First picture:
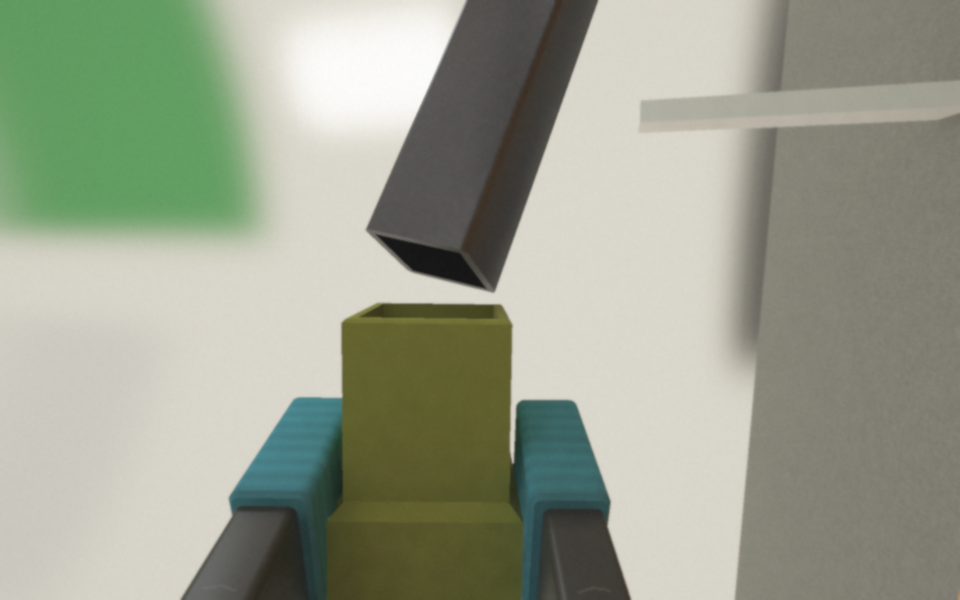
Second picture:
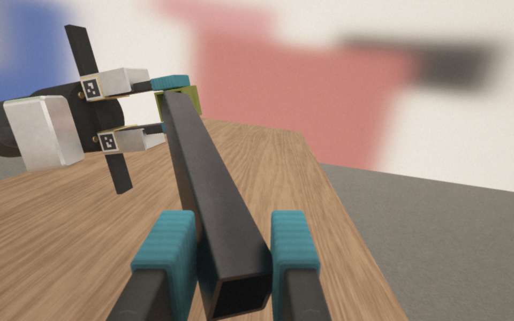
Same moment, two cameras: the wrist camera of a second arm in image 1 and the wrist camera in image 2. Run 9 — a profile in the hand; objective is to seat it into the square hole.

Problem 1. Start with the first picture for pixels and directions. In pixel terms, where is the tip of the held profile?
(433, 262)
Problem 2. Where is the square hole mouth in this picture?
(434, 310)
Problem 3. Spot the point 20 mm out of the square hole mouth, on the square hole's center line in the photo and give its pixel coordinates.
(434, 152)
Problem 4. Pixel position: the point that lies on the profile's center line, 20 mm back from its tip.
(481, 140)
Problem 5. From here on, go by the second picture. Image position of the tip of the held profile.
(175, 104)
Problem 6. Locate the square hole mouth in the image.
(171, 105)
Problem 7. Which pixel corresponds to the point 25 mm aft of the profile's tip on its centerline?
(180, 119)
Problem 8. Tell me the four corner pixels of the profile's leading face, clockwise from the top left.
(163, 90), (189, 94), (185, 116), (161, 114)
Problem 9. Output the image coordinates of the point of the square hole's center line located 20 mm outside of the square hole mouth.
(160, 107)
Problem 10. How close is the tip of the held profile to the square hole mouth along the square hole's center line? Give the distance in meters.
0.006 m
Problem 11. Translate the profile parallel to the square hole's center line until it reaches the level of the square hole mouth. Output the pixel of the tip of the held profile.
(178, 103)
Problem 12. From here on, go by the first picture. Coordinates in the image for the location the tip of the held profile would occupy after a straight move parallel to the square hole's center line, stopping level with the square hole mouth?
(433, 306)
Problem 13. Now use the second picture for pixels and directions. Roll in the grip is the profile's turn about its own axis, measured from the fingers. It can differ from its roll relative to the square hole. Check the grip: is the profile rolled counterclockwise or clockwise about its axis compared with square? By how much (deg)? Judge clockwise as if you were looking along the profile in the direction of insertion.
15° clockwise
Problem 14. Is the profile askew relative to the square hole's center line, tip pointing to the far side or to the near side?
far side
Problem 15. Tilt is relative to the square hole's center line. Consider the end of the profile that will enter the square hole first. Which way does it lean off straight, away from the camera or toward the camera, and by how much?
Away from the camera, 19°
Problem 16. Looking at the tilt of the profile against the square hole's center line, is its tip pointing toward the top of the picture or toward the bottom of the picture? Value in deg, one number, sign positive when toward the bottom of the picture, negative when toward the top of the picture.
-20
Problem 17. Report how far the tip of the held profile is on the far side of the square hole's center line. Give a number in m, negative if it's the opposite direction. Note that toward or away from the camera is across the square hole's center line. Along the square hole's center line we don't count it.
-0.004
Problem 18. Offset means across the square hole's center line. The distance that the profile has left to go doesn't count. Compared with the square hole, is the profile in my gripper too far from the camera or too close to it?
It's too close to the camera.
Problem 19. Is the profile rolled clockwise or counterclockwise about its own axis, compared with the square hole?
clockwise
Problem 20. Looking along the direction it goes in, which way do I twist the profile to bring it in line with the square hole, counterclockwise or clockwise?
Twist it 21° counterclockwise.
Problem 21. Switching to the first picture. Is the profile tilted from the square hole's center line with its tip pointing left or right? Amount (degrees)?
20° left
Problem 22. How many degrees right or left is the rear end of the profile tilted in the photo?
20° right.
